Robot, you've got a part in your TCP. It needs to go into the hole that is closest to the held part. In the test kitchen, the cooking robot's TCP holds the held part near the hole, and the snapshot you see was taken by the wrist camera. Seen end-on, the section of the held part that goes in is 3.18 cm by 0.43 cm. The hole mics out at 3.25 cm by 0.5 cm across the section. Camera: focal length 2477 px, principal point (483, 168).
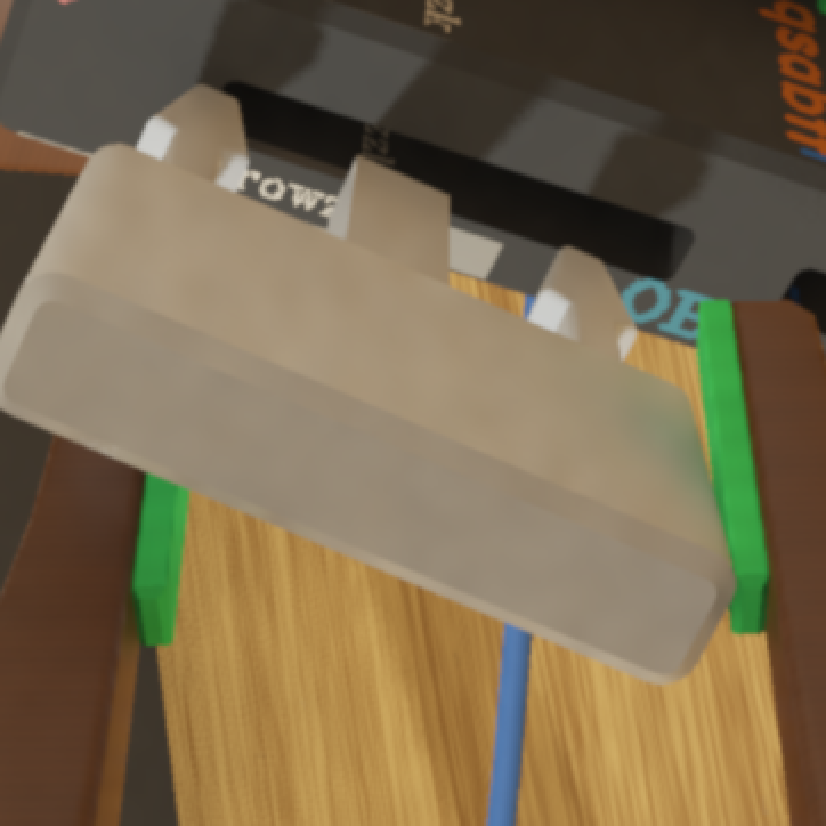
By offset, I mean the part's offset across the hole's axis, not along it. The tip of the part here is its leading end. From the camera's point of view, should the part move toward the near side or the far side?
Toward the far side.

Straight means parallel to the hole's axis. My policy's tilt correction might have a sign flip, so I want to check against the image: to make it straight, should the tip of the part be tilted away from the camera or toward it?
The tip should be tilted toward the camera.

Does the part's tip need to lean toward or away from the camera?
It needs to lean toward the camera.

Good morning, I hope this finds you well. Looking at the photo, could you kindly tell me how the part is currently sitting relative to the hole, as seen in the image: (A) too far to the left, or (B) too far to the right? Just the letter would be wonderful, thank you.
A

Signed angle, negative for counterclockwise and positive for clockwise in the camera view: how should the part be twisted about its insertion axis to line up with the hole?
-3.6°

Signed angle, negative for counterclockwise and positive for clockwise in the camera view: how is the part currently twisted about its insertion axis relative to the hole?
3.6°

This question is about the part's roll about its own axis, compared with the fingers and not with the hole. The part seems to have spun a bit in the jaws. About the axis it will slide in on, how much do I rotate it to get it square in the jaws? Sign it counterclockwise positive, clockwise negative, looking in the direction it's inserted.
25.9°

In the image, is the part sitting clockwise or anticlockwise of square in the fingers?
clockwise
